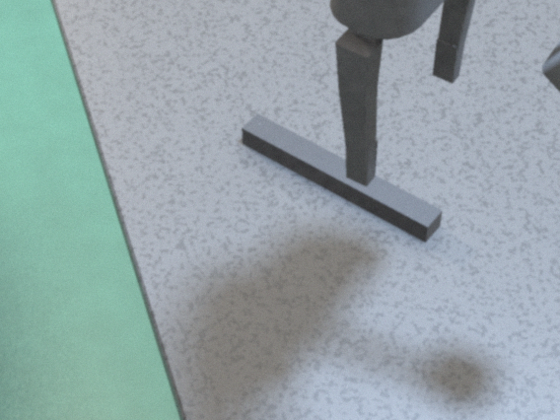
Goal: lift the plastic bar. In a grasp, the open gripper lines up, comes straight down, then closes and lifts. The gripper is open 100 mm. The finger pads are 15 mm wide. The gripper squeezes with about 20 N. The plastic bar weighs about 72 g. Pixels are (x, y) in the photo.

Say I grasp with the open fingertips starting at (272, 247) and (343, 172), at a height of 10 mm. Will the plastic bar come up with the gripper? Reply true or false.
false
